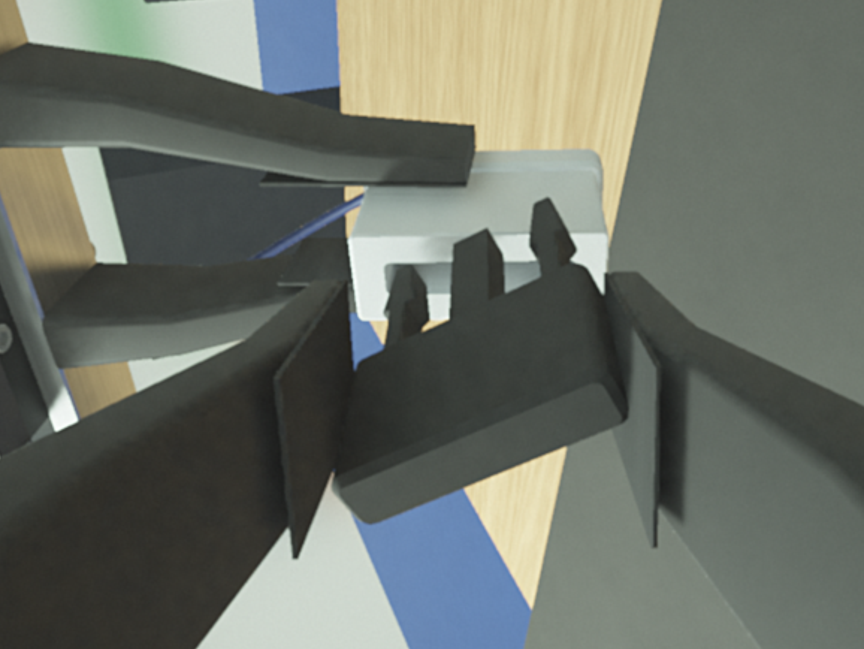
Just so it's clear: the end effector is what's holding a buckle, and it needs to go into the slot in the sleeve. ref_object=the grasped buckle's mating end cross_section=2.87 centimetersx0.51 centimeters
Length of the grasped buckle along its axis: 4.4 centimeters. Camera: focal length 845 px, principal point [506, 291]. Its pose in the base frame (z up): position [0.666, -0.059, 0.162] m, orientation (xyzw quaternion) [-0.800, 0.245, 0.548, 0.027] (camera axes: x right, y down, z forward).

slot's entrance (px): [480, 277]
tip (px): [478, 247]
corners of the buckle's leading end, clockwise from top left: [394, 270], [549, 195], [564, 223], [412, 295]
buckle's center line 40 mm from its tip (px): [476, 428]
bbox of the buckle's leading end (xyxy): [394, 195, 564, 295]
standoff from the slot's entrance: 1 mm
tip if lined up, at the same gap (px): [480, 282]
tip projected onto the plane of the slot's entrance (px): [478, 243]
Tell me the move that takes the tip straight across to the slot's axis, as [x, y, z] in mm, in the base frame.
[-4.8, -3.6, -0.2]
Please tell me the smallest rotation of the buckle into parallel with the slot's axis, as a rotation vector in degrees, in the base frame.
[-2, 0, 1]
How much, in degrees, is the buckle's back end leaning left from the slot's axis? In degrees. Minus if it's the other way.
-2
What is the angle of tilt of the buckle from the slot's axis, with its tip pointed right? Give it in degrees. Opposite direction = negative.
-2
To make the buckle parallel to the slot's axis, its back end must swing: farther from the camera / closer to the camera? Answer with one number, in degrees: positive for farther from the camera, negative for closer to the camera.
-1
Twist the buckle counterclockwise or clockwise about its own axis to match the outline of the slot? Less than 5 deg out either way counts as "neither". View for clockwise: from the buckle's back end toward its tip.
clockwise
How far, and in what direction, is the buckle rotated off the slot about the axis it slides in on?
27 degrees counterclockwise
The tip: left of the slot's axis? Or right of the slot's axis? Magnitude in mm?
left, 1 mm
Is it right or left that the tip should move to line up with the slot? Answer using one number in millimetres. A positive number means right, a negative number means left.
1
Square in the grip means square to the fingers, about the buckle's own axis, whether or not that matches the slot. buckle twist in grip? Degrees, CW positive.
-27°
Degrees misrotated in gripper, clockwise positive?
-27°
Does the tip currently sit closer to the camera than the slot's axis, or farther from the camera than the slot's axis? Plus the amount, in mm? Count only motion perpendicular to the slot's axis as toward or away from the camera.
closer, 6 mm
